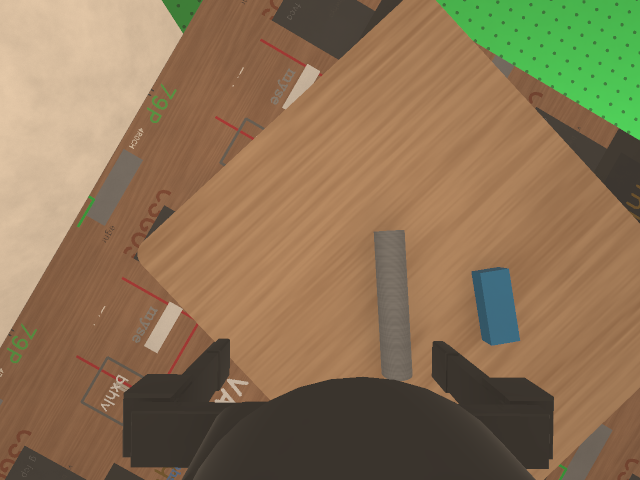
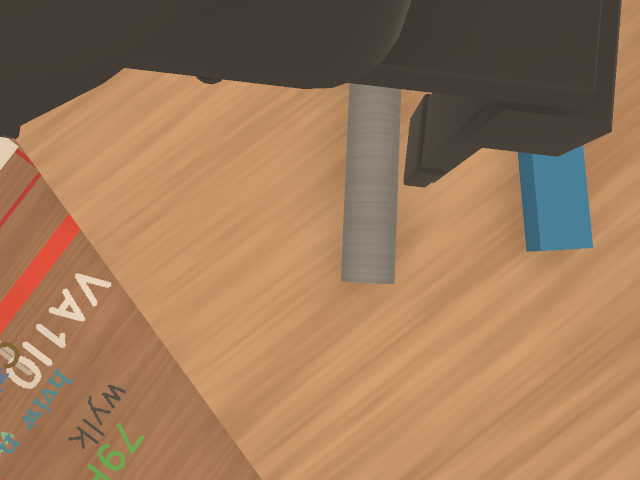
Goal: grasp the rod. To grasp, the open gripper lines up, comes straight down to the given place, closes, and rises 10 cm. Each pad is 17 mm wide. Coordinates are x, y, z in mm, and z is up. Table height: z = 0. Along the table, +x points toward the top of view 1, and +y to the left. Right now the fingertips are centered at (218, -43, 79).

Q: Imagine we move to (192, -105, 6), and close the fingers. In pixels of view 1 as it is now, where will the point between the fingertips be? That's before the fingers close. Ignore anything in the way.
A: (402, 351)

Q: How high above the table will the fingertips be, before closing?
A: 6 mm

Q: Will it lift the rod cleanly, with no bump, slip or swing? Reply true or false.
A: true

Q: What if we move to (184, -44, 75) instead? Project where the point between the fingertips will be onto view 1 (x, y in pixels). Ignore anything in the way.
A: (332, 416)

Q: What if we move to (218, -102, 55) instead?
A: (422, 341)

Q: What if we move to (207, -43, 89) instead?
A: (332, 388)
